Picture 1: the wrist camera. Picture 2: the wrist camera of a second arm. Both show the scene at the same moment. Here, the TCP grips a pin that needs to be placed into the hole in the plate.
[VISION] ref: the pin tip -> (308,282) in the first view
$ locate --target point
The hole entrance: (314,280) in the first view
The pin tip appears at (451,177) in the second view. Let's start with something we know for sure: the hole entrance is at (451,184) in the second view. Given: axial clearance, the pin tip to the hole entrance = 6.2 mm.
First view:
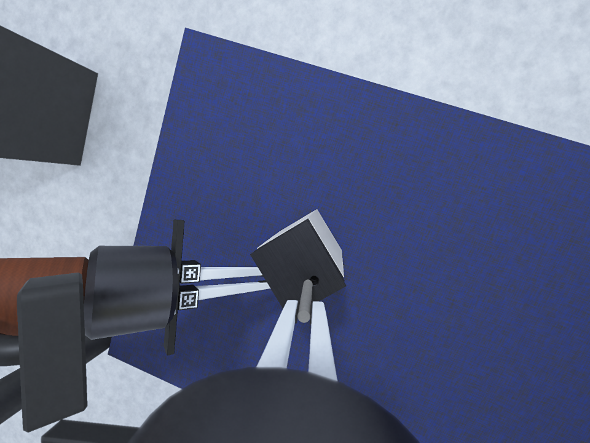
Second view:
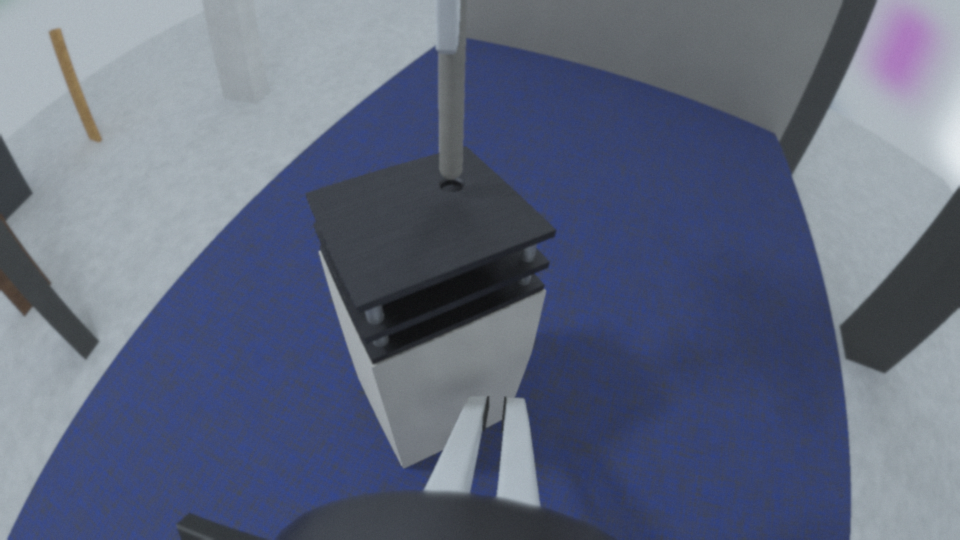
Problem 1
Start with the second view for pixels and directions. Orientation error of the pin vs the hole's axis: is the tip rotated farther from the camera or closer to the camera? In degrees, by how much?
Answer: 0°
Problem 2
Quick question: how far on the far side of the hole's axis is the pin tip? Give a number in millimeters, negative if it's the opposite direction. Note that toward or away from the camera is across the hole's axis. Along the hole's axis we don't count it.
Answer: -4.8
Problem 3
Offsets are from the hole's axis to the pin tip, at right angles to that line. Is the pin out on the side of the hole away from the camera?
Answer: No
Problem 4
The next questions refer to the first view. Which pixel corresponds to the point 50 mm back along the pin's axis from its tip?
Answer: (304,307)
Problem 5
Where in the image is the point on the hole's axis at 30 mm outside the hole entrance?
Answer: (313,293)
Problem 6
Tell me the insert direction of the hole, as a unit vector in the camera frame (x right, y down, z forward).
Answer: [0.09, -0.08, 0.99]
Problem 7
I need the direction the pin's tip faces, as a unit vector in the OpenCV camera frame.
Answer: [0.09, -0.08, 0.99]
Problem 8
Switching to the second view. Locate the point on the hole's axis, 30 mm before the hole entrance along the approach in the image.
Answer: (452,105)
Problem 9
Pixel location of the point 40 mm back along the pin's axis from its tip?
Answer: (451,61)
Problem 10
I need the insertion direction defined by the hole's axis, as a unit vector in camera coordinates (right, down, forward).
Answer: [-0.04, 0.70, 0.71]
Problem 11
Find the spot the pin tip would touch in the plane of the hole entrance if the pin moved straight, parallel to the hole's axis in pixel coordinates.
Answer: (451,192)
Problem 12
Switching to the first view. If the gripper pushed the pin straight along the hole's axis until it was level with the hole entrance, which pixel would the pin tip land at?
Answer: (308,280)
